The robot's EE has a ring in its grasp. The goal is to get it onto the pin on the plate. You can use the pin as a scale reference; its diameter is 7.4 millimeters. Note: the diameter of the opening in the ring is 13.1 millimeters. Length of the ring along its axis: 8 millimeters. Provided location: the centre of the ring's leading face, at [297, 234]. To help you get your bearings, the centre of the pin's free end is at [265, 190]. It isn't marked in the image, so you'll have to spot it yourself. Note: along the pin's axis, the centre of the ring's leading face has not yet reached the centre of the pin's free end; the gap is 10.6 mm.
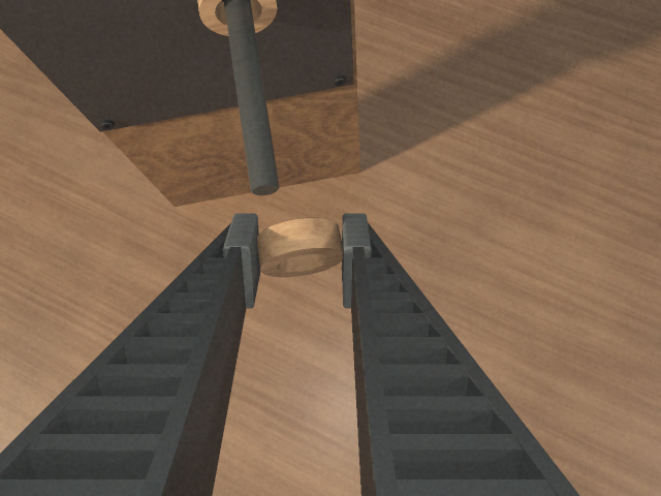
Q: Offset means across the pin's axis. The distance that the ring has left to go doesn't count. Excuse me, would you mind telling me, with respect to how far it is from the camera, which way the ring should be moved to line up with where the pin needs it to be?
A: Nearer the camera
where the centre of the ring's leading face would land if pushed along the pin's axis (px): [291, 196]
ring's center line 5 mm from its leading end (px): [300, 252]
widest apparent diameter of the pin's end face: 26 px
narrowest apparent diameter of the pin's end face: 10 px
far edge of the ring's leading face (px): [299, 247]
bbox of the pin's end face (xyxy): [252, 185, 277, 195]
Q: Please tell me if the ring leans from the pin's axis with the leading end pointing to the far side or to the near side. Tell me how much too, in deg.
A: 3° to the far side
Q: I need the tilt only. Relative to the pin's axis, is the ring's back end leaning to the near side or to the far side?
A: near side
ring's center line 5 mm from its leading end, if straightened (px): [300, 252]
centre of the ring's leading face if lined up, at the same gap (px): [271, 229]
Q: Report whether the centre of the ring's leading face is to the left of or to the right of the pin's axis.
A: right
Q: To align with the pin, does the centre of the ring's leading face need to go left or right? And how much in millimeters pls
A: 6.5 mm left
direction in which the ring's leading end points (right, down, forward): [-0.18, -0.93, 0.33]
